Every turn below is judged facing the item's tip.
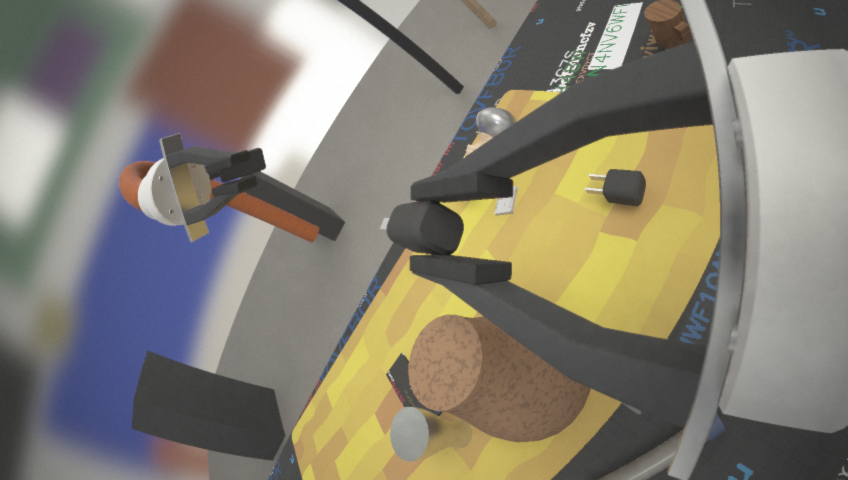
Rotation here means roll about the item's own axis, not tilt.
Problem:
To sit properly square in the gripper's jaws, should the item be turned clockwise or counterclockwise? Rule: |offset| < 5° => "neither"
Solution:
clockwise

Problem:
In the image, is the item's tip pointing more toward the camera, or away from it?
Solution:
away

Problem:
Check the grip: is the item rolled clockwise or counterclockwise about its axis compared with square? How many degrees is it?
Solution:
24° counterclockwise
